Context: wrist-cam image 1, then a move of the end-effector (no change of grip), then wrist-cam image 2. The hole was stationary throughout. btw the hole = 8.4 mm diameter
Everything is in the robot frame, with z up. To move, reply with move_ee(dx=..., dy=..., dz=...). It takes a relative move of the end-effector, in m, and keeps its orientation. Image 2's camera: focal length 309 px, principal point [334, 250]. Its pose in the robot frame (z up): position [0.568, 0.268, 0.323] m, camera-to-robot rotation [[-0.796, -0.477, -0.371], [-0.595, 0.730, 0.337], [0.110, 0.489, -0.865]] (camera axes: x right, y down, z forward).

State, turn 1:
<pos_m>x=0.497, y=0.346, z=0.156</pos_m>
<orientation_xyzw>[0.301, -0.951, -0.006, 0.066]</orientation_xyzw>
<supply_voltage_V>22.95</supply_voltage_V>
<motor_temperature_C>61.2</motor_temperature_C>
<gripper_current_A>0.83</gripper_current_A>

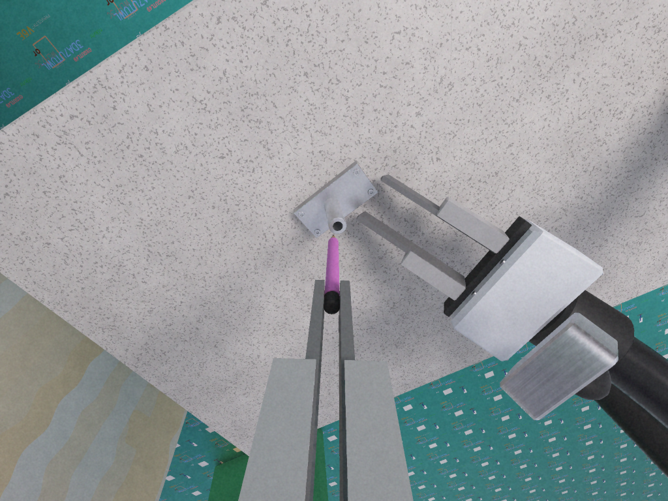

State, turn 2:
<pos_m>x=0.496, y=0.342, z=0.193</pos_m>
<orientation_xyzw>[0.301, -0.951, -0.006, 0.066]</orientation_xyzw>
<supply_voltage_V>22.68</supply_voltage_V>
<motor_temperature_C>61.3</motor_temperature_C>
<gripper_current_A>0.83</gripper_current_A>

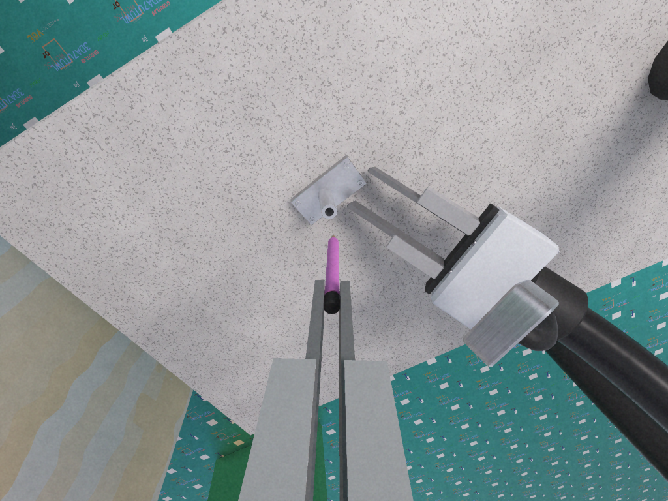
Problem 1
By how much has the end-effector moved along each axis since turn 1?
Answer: x=-0.001, y=-0.004, z=0.037

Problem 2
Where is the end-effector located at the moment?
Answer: x=0.496, y=0.342, z=0.193

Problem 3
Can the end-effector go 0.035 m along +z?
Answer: move_ee(dx=0.000, dy=0.000, dz=0.035)

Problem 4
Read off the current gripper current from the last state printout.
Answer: 0.83 A
